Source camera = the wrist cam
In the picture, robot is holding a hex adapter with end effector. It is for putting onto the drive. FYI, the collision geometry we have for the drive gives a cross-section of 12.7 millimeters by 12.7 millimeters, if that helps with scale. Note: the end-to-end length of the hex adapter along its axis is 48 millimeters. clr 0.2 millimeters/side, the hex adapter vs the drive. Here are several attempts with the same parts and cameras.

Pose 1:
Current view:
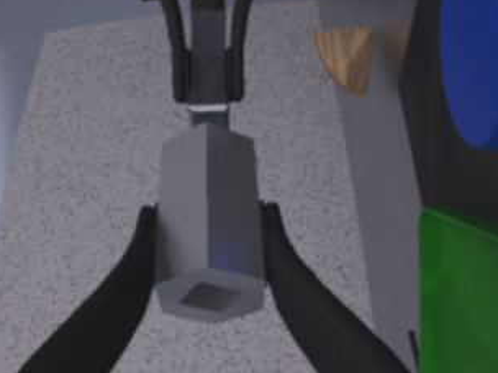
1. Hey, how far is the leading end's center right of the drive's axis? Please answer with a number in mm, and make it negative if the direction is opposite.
-0.2
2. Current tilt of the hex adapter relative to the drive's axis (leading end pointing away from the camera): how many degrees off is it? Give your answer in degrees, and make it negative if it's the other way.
0
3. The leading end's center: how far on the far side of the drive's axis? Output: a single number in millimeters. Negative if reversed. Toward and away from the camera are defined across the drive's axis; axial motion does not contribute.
+2.8
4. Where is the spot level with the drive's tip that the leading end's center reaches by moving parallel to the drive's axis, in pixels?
[208, 128]
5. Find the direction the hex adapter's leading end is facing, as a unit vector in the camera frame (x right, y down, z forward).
[-0.03, -0.82, 0.57]

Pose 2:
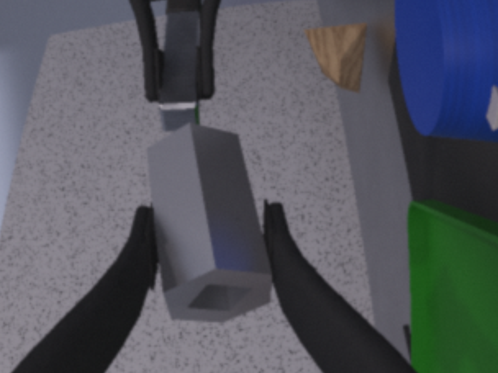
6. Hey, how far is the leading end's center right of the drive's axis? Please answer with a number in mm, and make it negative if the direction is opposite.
+4.9
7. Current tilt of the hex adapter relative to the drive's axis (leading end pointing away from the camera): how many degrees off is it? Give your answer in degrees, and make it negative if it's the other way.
-1
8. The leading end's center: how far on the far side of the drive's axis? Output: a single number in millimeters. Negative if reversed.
-1.2
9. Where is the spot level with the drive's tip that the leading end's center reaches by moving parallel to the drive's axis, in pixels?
[194, 117]
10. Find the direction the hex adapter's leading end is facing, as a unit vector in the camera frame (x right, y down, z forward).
[-0.17, -0.82, 0.55]

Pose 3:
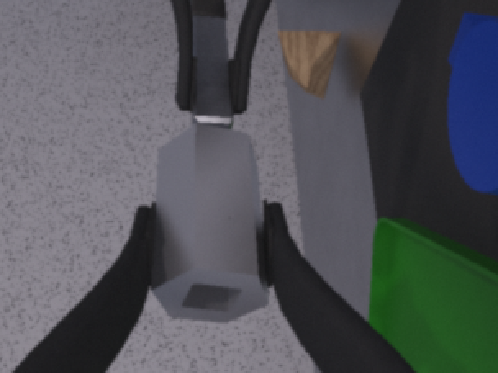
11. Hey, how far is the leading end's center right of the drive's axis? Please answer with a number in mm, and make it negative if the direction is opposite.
-1.2
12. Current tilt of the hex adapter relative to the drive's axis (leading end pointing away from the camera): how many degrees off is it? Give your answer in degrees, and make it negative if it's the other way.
+2
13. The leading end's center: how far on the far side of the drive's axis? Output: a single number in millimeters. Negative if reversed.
-2.4
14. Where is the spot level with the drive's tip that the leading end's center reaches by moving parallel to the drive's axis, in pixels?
[208, 128]
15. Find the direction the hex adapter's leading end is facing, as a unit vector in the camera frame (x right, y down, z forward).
[-0.03, -0.82, 0.57]

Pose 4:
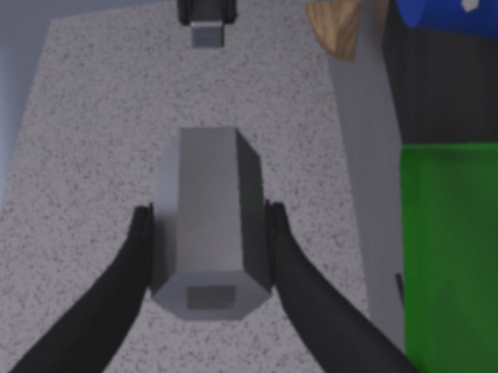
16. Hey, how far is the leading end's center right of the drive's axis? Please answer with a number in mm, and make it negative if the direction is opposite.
0.0
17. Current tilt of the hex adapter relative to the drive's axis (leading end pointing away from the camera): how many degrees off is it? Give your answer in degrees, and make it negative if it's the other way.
0
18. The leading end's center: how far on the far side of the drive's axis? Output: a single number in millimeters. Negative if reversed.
0.0
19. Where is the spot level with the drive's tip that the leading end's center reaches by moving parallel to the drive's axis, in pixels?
[207, 37]
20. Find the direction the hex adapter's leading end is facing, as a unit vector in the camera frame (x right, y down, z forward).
[-0.03, -0.82, 0.57]

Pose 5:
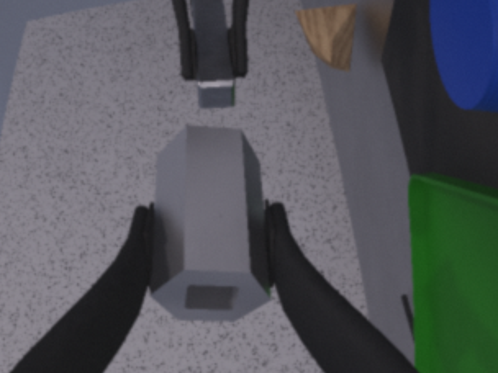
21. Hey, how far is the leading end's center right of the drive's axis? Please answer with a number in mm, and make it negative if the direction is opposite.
-4.4
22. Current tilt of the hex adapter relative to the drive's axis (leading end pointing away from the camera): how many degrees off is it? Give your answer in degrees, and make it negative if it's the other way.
+2
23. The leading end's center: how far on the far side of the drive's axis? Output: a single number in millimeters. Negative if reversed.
-1.4
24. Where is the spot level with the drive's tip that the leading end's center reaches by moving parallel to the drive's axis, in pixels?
[203, 95]
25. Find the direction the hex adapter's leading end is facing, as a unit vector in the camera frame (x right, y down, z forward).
[-0.03, -0.82, 0.57]

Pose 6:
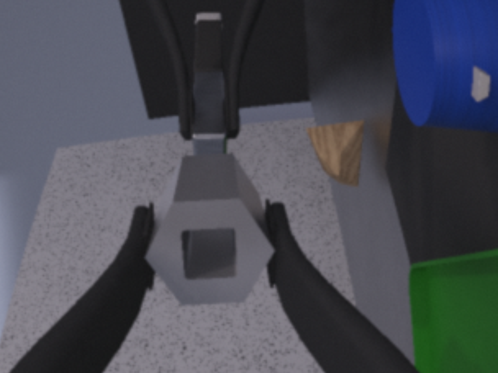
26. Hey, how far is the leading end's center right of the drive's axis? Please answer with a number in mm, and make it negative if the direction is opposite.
-0.1
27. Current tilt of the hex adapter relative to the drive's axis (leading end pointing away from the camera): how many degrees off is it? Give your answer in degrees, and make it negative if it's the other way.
+21
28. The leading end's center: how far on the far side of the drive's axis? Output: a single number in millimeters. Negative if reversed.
-4.3
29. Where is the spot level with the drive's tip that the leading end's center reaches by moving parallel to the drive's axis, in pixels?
[209, 140]
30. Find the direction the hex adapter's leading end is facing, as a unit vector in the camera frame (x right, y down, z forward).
[-0.03, -0.35, 0.94]

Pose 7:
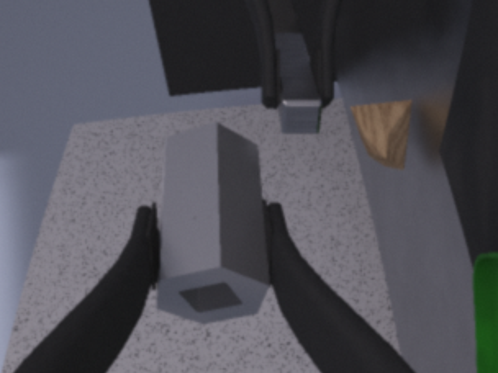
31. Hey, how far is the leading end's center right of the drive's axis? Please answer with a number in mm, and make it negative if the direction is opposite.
-30.1
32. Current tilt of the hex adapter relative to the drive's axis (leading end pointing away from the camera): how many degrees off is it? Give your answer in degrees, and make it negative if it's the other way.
-12
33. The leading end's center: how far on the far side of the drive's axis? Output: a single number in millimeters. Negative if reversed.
+3.0
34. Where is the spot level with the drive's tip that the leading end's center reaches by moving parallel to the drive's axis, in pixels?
[209, 135]
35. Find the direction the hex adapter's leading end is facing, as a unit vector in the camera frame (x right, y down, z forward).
[-0.03, -0.82, 0.57]

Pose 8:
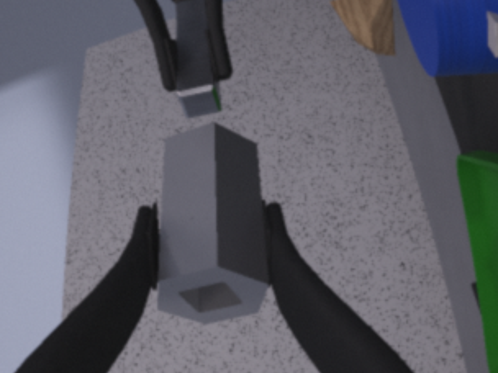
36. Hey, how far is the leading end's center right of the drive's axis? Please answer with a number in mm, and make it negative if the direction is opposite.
+1.7
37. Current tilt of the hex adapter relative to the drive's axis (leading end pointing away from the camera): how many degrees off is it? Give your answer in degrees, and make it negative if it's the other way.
0
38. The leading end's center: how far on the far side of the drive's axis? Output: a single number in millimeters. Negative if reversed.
+2.5
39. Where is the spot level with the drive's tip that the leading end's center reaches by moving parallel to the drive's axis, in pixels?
[205, 109]
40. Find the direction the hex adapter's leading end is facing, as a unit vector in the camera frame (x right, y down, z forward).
[-0.03, -0.82, 0.57]
